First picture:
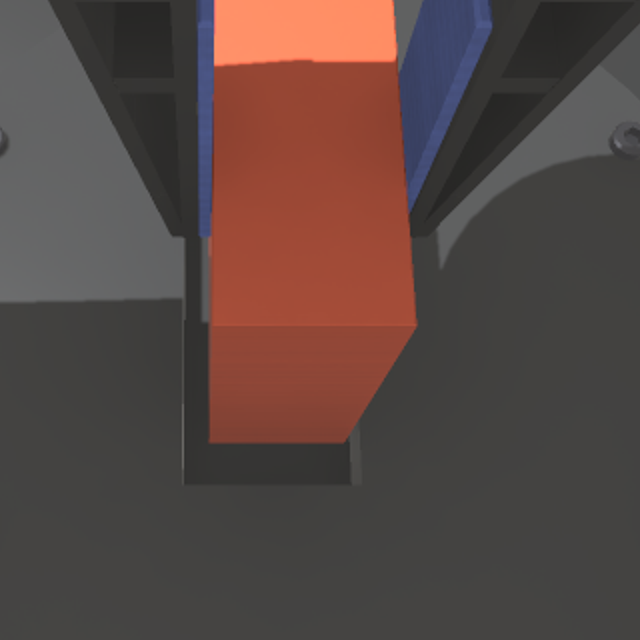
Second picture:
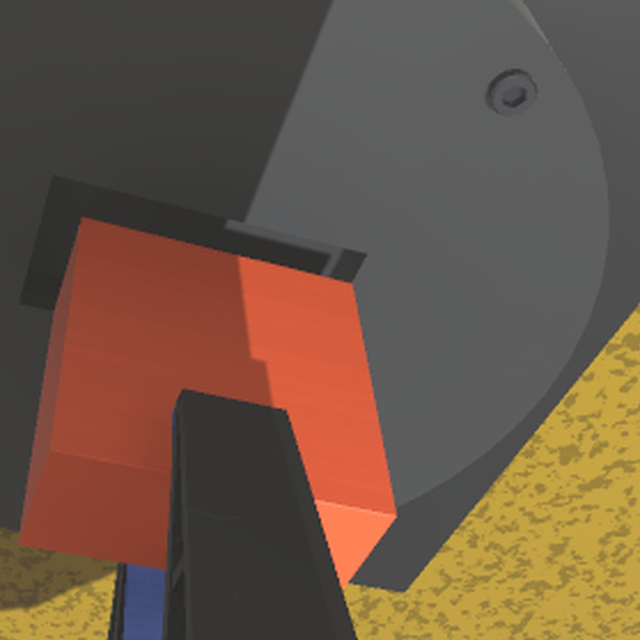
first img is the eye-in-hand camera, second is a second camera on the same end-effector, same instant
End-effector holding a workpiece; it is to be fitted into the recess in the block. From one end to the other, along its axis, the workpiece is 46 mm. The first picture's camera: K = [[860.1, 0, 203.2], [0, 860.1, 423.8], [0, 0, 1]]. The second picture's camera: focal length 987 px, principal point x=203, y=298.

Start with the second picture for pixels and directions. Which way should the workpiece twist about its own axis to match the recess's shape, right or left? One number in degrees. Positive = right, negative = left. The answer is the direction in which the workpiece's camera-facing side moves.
0

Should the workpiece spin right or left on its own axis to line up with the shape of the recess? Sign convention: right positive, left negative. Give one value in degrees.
0

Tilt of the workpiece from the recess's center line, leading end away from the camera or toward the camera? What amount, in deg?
0 degrees

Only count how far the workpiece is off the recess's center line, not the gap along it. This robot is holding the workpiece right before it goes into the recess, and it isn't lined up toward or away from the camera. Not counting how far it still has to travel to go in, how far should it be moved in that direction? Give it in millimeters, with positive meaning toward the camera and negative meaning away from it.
+1.2 mm

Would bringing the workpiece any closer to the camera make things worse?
No

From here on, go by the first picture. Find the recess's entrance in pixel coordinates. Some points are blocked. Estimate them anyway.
x=268, y=325

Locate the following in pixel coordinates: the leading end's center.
x=273, y=304

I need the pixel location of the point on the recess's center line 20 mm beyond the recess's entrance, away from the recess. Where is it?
x=279, y=268

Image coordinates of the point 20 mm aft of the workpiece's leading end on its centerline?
x=284, y=244

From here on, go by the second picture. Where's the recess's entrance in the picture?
x=190, y=279

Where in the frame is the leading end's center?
x=201, y=296

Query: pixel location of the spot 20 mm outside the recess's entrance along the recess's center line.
x=190, y=364

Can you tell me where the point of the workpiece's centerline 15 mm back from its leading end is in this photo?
x=202, y=360

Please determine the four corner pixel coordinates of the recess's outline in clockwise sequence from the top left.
x=52, y=174, x=367, y=253, x=305, y=367, x=18, y=303

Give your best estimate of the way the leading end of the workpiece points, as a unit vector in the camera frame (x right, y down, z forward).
[-0.01, -0.66, 0.75]

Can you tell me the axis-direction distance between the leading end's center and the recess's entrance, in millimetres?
3.0 mm

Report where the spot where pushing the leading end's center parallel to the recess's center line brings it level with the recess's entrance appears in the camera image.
x=201, y=284

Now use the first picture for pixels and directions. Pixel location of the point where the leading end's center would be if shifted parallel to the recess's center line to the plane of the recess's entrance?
x=271, y=312

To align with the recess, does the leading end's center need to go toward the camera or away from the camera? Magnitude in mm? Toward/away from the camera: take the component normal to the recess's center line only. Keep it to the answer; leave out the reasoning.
Toward, 2.3 mm

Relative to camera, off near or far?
Far
